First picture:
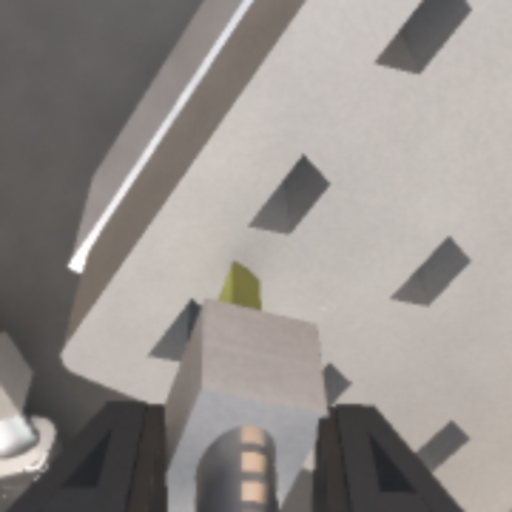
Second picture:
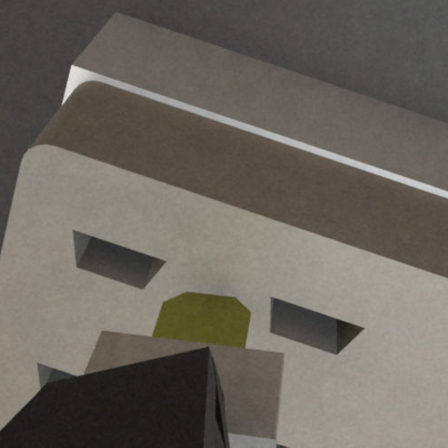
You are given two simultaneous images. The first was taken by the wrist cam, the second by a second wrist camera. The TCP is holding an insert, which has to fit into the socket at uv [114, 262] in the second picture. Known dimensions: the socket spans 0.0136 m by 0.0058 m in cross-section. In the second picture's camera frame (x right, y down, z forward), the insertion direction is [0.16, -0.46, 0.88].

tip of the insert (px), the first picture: [234, 280]
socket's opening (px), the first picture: [185, 335]
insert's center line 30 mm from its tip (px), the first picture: [235, 452]
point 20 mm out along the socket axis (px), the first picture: [178, 440]
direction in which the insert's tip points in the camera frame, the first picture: [-0.02, -0.55, 0.83]
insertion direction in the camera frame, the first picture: [-0.02, -0.55, 0.84]
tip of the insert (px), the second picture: [210, 301]
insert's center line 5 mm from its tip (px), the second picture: [205, 323]
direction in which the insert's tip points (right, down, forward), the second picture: [0.16, -0.46, 0.87]
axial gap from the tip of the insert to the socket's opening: 2 mm
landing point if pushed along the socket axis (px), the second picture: [212, 293]
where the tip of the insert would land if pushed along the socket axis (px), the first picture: [234, 271]

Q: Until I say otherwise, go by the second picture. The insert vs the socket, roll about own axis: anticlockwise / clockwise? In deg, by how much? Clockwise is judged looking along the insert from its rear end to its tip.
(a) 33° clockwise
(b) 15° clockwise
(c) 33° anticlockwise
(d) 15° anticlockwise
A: d

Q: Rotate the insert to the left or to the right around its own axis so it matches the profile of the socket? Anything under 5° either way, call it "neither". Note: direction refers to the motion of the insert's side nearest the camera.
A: right

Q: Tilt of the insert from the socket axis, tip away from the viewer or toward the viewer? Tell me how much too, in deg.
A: 0°

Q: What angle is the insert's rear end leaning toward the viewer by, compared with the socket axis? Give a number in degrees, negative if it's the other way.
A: 0

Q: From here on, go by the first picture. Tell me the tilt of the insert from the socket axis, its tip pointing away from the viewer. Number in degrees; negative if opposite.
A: 0

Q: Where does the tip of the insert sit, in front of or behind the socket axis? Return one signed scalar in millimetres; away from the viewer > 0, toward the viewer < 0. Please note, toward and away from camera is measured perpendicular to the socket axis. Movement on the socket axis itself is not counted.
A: -12

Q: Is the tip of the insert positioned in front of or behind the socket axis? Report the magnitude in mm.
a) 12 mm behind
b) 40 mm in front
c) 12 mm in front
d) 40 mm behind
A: c
